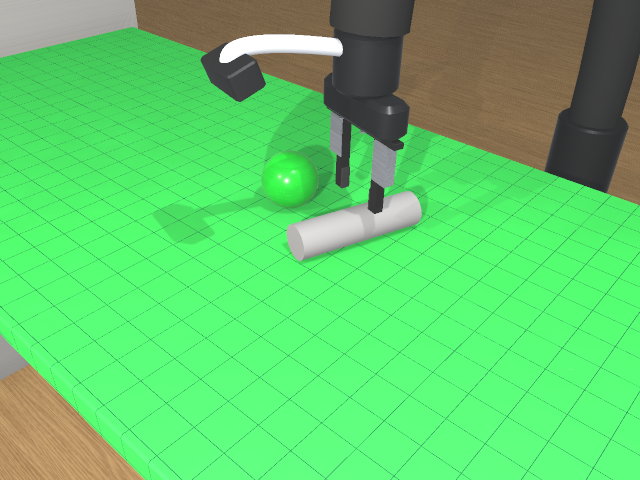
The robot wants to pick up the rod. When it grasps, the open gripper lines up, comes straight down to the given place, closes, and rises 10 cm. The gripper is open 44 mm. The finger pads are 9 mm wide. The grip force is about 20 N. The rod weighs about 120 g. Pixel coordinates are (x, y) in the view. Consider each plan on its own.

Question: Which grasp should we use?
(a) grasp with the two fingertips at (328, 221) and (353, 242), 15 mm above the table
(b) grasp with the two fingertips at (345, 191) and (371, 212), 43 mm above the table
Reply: (a)

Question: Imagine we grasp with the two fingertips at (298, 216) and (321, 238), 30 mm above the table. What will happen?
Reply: It slips out of the fingers as they lift.

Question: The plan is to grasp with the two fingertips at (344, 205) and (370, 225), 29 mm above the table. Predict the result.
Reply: It slips out of the fingers as they lift.

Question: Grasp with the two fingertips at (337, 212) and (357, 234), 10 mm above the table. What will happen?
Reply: A finger hits the rod on the way in.

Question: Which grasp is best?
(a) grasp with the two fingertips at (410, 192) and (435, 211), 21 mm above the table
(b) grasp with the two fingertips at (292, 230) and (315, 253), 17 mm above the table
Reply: (b)
